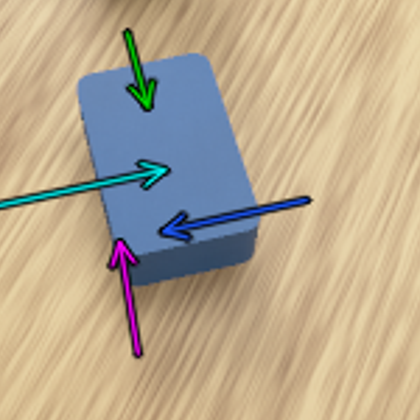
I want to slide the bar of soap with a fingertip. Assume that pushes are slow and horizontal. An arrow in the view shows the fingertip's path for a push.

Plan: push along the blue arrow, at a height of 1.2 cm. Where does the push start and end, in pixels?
From (307, 199) to (163, 231)

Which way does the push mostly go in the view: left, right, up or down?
left

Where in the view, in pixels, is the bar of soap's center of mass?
(165, 168)

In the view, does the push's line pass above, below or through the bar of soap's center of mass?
Below it

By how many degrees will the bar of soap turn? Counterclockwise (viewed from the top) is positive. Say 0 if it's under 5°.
-44
